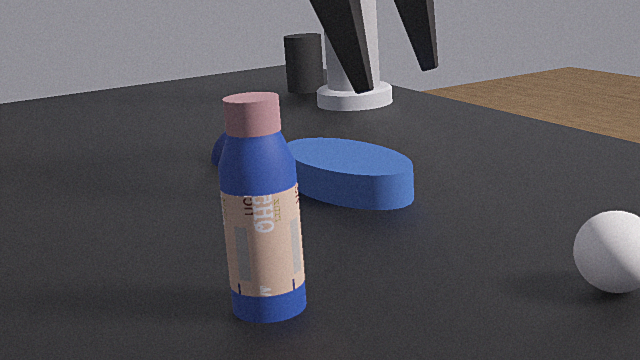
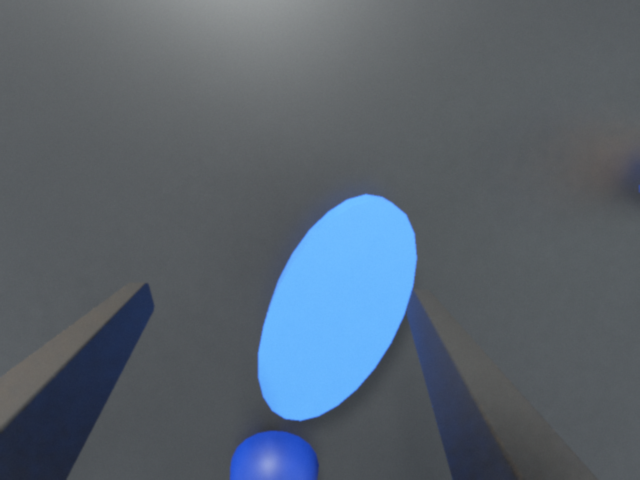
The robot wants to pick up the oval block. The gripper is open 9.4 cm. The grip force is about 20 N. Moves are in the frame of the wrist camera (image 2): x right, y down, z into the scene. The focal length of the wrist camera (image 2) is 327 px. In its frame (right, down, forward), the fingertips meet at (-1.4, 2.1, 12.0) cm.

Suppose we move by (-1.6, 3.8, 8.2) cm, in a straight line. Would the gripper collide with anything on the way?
Yes.

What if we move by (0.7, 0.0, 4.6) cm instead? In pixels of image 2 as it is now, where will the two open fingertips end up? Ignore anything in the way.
(212, 279) and (398, 284)

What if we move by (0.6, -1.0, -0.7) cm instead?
(159, 268) and (433, 275)
